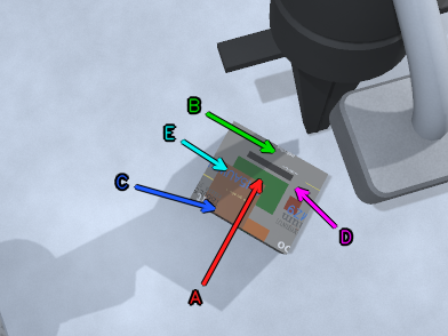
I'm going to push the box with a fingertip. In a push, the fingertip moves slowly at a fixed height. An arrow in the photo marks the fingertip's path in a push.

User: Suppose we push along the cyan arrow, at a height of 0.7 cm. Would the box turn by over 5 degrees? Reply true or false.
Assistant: false
